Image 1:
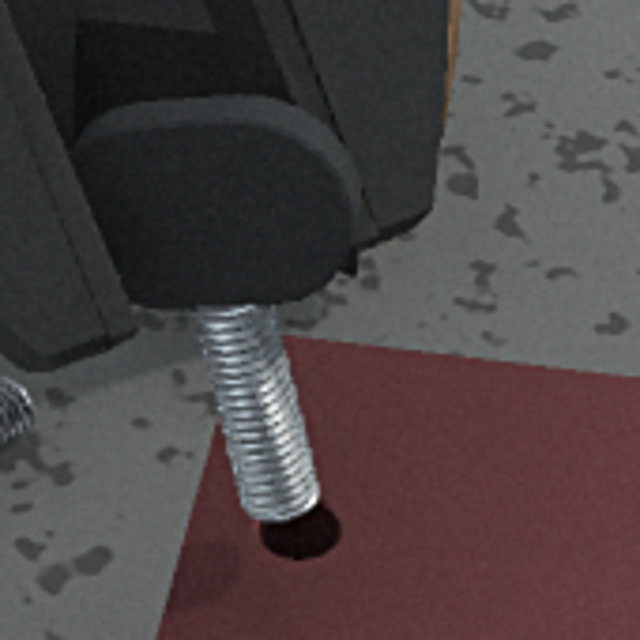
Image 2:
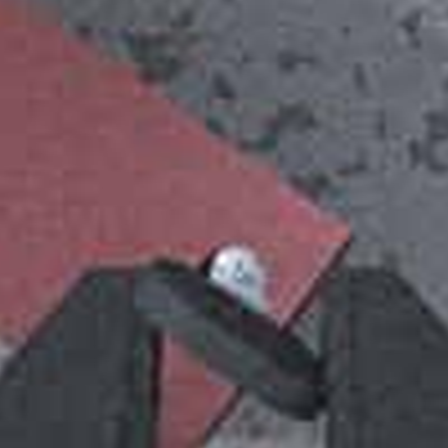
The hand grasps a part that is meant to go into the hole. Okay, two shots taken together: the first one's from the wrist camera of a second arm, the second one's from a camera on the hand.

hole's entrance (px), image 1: (299, 527)
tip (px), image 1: (281, 499)
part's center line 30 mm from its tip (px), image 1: (193, 147)
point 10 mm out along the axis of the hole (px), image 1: (299, 436)
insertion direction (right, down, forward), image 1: [-0.09, 0.69, 0.71]
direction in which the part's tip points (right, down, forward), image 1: [0.12, 0.81, 0.58]
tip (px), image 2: (237, 272)
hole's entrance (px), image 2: (225, 279)
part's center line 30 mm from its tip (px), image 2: (236, 352)
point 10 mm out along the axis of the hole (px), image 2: (216, 277)
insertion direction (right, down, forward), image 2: [0.09, -0.01, 1.00]
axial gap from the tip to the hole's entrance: 4.6 mm
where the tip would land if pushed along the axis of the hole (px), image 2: (241, 273)
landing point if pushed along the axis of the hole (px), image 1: (281, 540)
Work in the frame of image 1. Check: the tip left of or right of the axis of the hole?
left
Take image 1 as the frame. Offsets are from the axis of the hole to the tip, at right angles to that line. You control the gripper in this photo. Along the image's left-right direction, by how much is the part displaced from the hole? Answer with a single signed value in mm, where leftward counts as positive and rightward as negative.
+1.3 mm
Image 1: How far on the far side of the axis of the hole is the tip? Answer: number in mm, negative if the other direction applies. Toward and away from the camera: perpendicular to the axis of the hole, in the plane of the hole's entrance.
-1.4
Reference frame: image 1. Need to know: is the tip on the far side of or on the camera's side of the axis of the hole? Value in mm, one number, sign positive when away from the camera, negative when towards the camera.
-1.4
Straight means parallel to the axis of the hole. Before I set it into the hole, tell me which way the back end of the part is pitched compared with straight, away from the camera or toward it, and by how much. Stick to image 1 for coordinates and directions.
Away from the camera by 11°
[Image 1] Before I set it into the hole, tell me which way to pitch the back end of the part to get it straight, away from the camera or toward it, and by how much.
Toward the camera by 11°
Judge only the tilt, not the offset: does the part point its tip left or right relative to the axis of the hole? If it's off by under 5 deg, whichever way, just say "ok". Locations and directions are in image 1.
right
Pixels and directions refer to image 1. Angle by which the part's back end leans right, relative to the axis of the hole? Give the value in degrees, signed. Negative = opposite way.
-11
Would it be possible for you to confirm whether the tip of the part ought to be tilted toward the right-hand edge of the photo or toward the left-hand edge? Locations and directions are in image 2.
It ought to be tilted toward the right-hand edge.
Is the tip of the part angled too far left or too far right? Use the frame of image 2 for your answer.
Too far left
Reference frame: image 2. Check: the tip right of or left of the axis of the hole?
right
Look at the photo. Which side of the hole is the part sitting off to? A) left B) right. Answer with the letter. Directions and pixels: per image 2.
B
